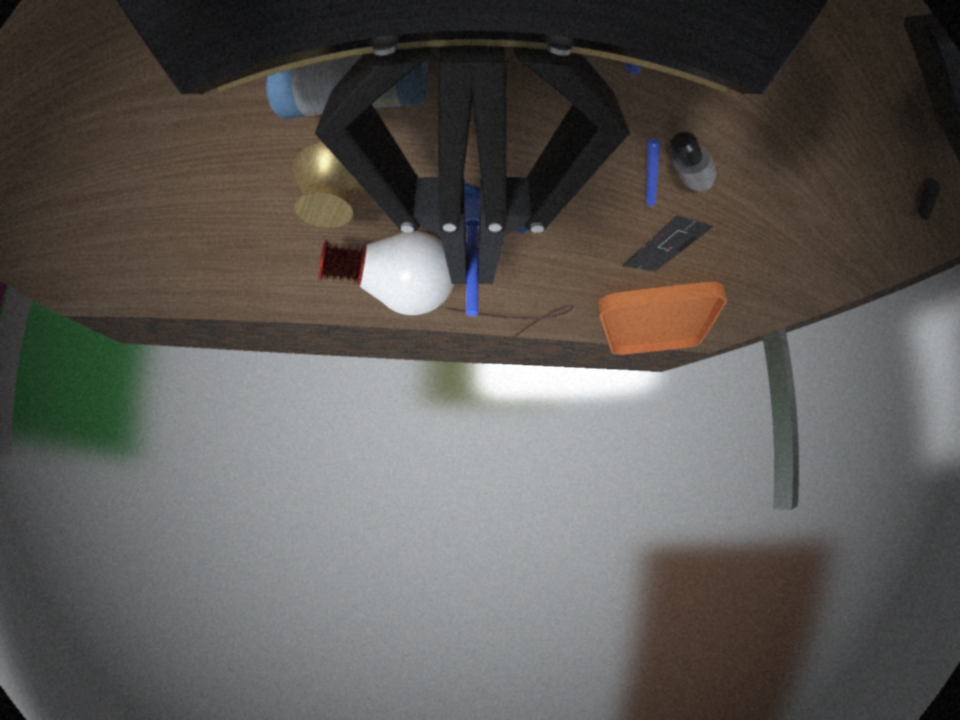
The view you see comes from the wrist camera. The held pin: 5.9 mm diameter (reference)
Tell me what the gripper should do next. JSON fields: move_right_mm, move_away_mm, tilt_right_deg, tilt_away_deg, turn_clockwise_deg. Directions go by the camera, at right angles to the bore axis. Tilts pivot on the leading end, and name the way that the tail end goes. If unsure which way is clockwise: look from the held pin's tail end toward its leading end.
{"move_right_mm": 0.2, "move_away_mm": 0.0, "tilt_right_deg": 0, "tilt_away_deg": 0, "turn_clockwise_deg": 0}
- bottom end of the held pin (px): (472, 227)
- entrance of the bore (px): (472, 224)
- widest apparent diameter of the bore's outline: 13 px
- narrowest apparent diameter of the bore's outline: 7 px
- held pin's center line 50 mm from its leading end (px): (472, 315)
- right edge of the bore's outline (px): (479, 224)
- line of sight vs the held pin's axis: 56°
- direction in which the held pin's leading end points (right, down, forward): [0.00, -0.97, 0.23]
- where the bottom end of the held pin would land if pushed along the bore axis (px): (472, 224)
